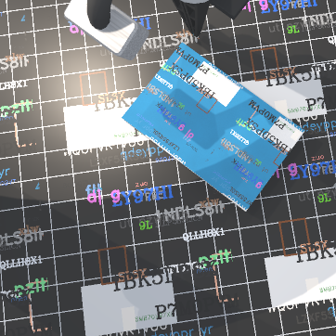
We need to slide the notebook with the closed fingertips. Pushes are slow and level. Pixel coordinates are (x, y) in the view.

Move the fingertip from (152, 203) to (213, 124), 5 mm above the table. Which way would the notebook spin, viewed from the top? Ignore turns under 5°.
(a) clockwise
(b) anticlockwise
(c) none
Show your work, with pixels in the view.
In the view, it goes mostly up.
The center of mass is at (213, 125).
The push's line passes through the center of mass.
Pushing up, through the center of mass, slides it with almost no turn.
Answer: c
